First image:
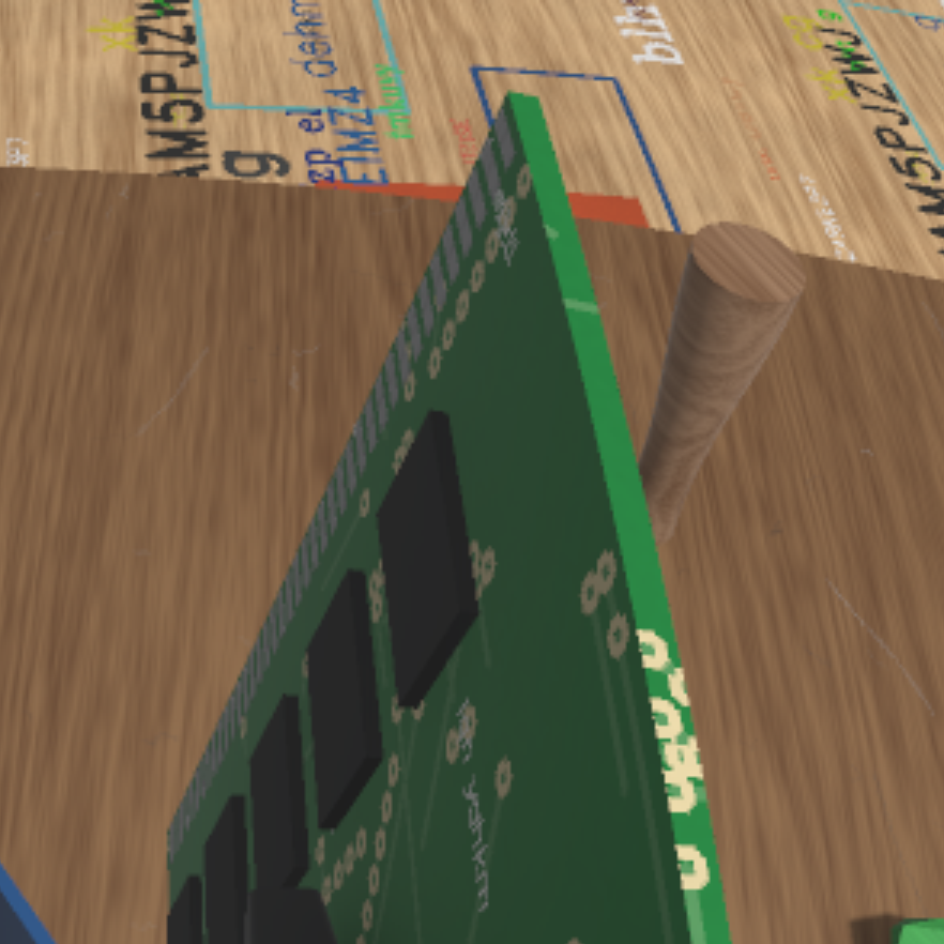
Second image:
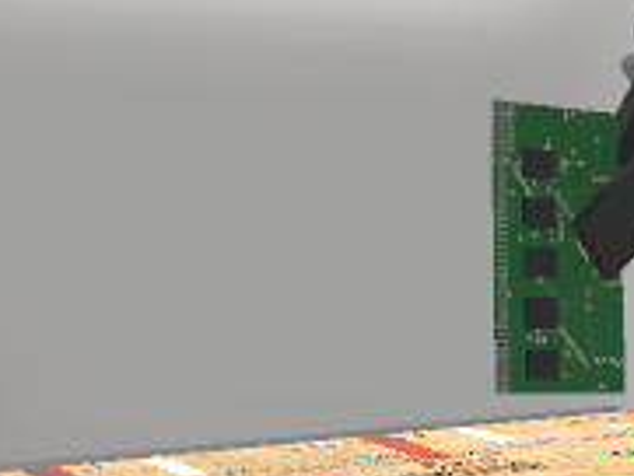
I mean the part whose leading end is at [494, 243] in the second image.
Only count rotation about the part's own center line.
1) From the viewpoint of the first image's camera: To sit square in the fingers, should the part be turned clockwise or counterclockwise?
counterclockwise
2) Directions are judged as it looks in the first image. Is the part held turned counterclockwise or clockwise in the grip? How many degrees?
clockwise, 9°
